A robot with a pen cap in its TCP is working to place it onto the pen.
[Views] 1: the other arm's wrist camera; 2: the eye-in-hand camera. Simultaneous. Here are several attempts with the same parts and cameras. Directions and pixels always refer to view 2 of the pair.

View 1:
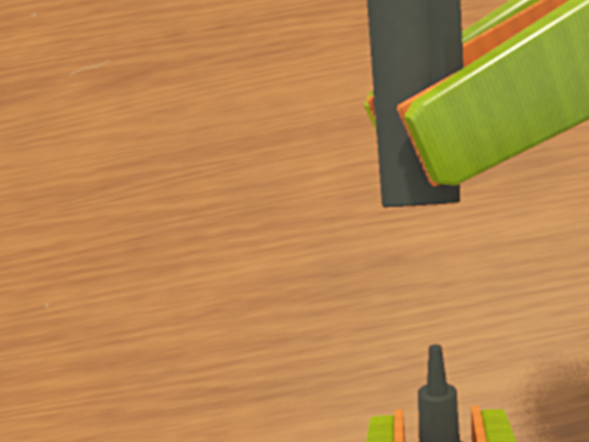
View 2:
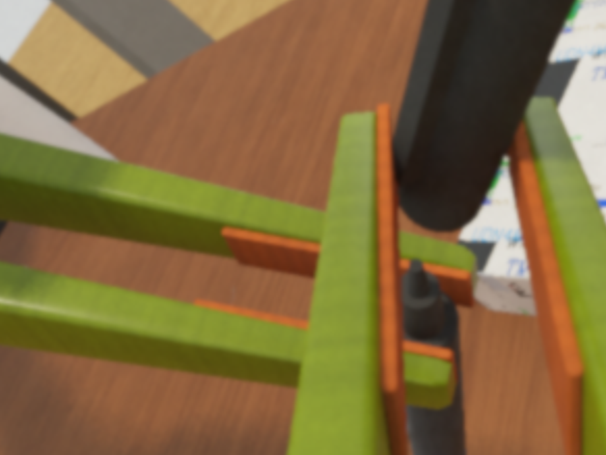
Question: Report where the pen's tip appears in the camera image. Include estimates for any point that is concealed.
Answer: (415, 265)

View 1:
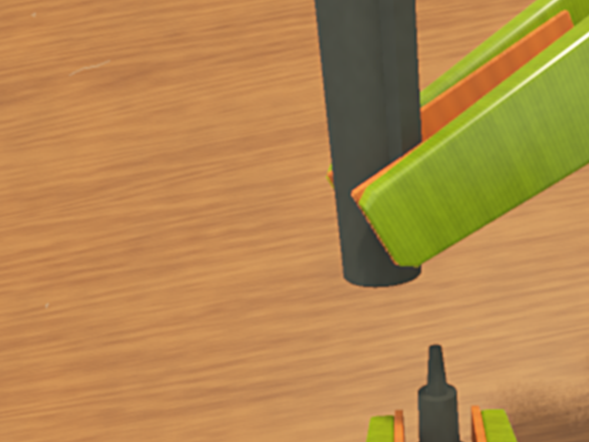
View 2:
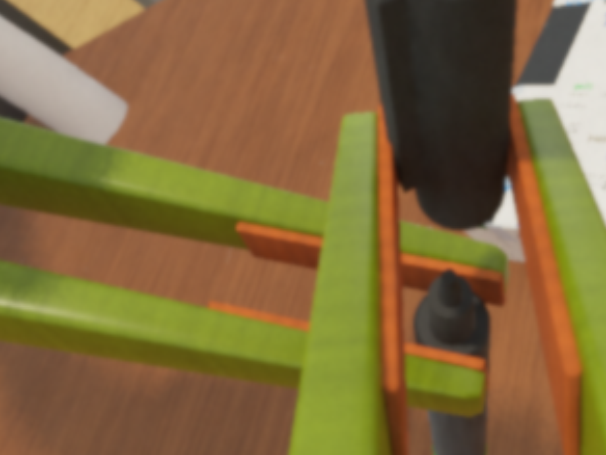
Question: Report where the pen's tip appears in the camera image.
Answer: (449, 275)

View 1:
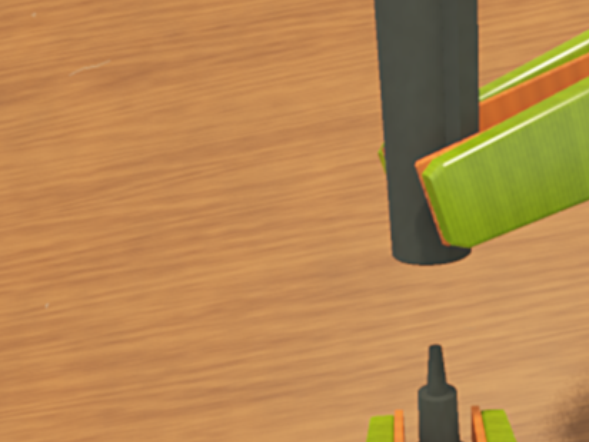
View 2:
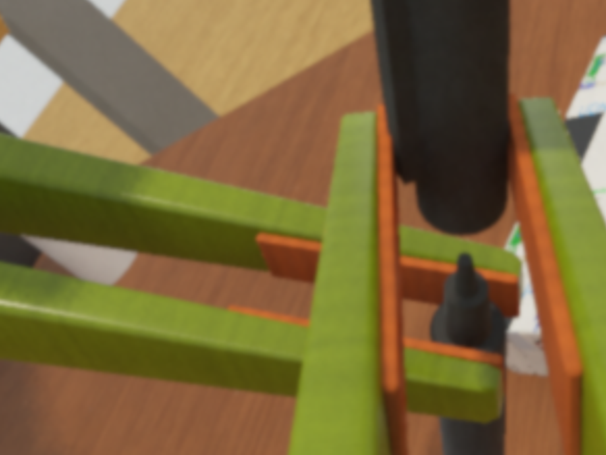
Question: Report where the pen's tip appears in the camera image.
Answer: (464, 259)

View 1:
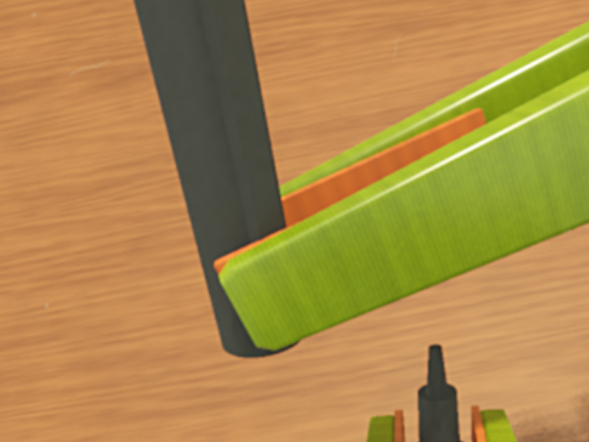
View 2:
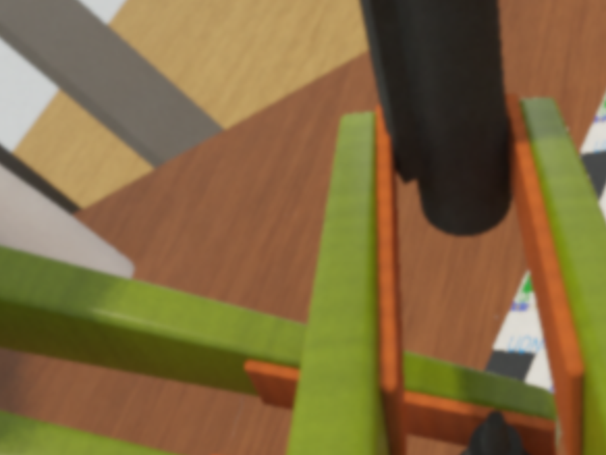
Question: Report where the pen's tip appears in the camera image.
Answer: (495, 419)

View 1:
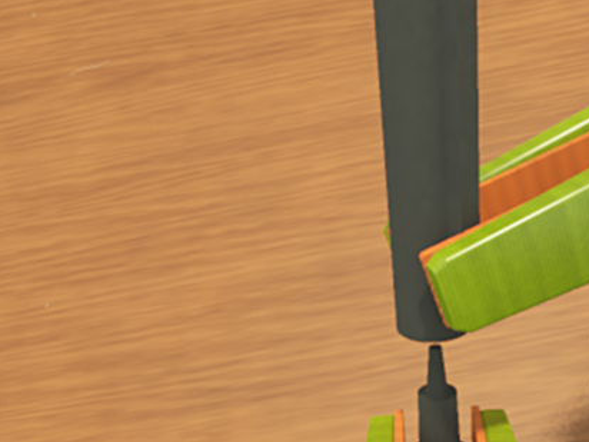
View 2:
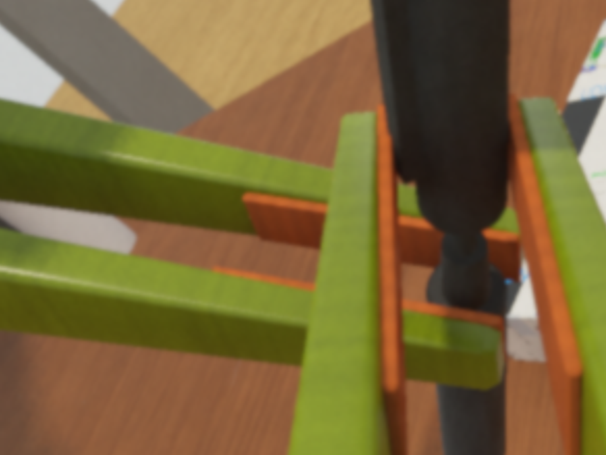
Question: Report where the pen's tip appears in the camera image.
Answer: (462, 212)

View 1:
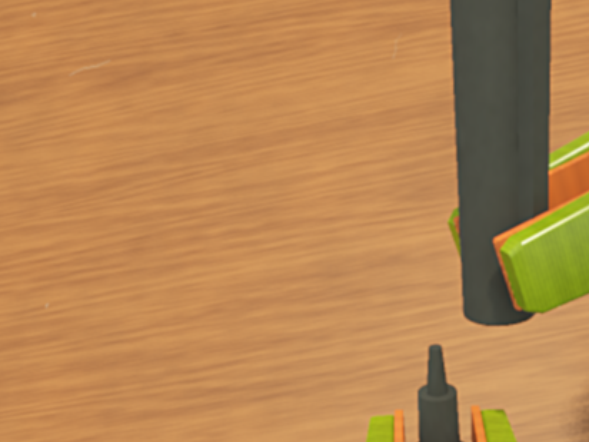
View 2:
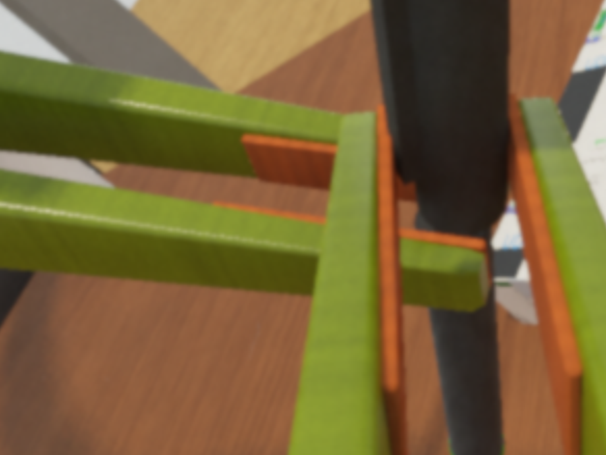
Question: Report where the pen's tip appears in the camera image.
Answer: (444, 140)
